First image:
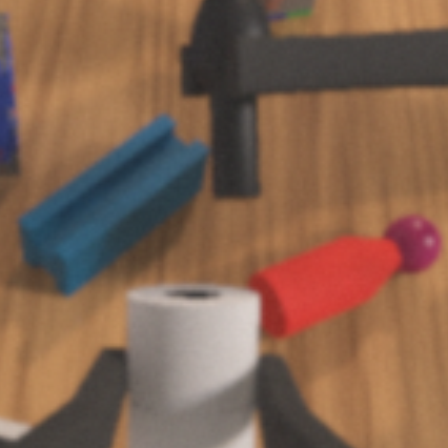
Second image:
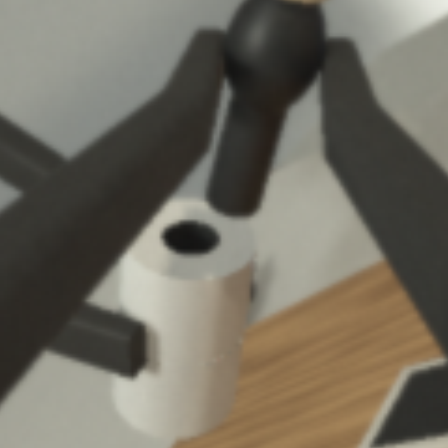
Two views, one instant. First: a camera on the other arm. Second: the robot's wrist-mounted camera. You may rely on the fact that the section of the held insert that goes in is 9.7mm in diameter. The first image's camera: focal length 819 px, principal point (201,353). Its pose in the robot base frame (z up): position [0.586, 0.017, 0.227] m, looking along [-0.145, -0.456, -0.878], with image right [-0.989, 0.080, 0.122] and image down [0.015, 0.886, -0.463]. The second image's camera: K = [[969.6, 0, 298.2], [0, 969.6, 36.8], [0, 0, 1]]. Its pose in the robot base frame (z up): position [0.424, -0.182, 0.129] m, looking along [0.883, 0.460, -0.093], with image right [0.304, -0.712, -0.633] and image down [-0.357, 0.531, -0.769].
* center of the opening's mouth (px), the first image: (193,294)
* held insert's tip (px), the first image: (236,198)
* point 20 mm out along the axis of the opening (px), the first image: (194,186)
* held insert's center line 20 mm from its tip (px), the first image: (233,95)
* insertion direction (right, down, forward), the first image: [-0.02, 0.97, 0.22]
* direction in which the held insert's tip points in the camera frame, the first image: [0.04, 0.99, 0.12]
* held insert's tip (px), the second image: (232,201)
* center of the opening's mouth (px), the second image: (190,237)
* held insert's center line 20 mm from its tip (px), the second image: (260,100)
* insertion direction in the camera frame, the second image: [-0.13, 0.90, 0.41]
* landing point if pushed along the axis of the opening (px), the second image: (221,284)
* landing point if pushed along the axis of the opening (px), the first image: (234,286)

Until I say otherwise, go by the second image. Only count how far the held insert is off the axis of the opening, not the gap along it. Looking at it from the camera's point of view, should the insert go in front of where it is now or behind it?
behind

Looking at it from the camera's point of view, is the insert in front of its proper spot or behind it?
front

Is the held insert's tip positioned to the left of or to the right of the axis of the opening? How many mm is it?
right, 6.6 mm

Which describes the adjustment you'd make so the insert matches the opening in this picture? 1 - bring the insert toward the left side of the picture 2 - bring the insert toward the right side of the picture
1

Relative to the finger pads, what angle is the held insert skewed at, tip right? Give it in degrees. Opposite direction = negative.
-10

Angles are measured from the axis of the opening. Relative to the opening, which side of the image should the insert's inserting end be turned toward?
Right

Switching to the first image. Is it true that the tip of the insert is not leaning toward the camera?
No

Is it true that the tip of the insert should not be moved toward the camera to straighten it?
Yes
